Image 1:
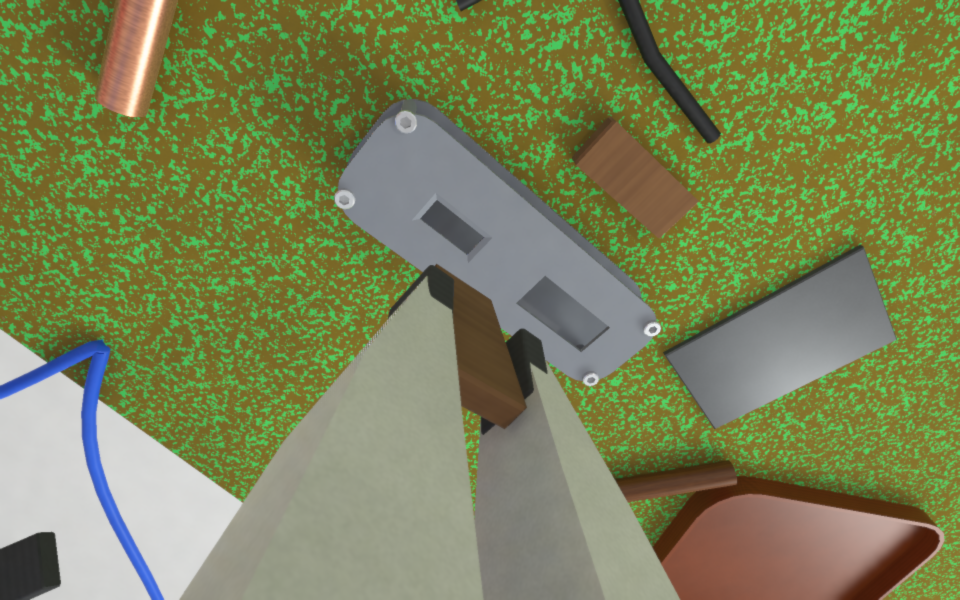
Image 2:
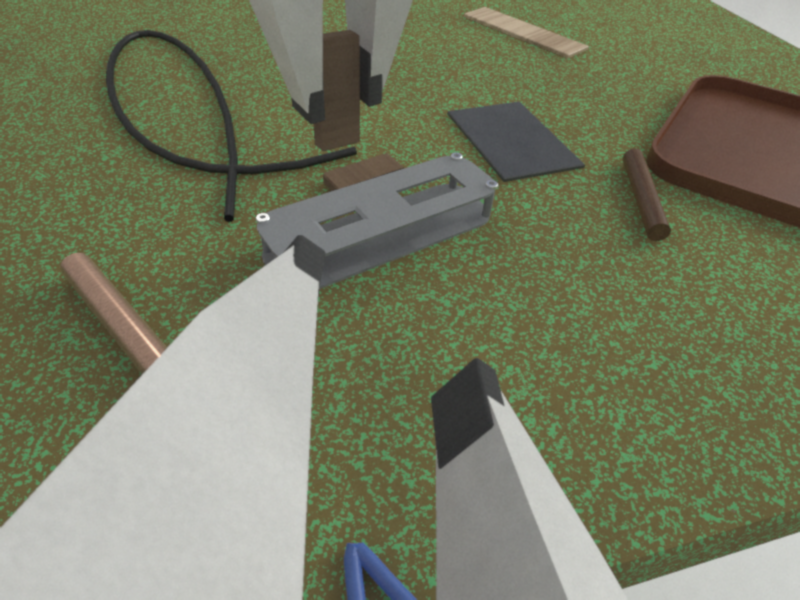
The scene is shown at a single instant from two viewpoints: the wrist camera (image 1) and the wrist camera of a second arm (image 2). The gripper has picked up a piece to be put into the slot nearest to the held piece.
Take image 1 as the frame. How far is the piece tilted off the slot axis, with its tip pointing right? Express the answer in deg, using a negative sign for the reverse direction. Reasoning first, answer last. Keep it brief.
Tip at (456, 290)
30 mm back along its center line: (470, 351)
If it were straight, that would be at (458, 355)
The difference has a component of 11.4 px right
At about 4.28 px/mm, that's 11.4 / 4.28 = 2.7 mm
Its back end leans asin(2.7 / 30) = 5° that way, so its tip points left
So: -5
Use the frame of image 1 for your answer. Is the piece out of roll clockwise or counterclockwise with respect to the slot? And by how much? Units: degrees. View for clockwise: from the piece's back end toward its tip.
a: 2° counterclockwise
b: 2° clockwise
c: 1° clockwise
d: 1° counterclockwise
a
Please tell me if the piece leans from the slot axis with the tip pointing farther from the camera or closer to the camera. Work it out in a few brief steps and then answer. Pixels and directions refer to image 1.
If it were straight, the piece would be seen about 31° from end-on
It's seen about 30° from end-on
Its back end leans 31 - 30 = 1° closer to the camera, so its tip points farther from the camera
So: Farther
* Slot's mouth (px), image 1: (452, 229)
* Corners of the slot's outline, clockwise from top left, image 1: (436, 200), (484, 238), (467, 256), (419, 220)
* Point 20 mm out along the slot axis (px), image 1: (453, 255)
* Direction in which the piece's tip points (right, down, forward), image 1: [-0.15, -0.50, 0.86]
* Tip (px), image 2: (337, 145)
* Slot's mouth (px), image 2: (340, 219)
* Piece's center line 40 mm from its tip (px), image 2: (334, 54)
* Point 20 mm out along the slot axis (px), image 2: (339, 186)
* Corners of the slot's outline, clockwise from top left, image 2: (317, 220), (354, 208), (363, 217), (326, 230)
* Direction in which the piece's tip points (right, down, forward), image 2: [-0.04, 0.76, 0.65]
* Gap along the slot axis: 42.3 mm
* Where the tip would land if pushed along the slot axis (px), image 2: (340, 218)
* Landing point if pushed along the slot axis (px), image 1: (453, 227)
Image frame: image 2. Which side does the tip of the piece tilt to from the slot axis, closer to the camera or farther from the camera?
Closer
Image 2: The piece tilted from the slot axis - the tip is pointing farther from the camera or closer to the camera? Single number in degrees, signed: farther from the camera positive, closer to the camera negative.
-5
